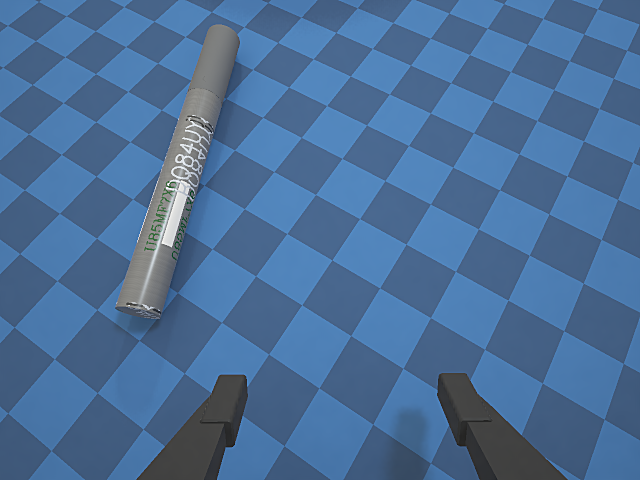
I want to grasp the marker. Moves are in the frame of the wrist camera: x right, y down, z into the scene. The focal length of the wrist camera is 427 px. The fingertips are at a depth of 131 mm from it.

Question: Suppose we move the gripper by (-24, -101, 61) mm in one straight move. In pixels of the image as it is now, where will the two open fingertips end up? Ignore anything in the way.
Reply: (216, 114) and (345, 112)

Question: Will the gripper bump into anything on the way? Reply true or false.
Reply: true
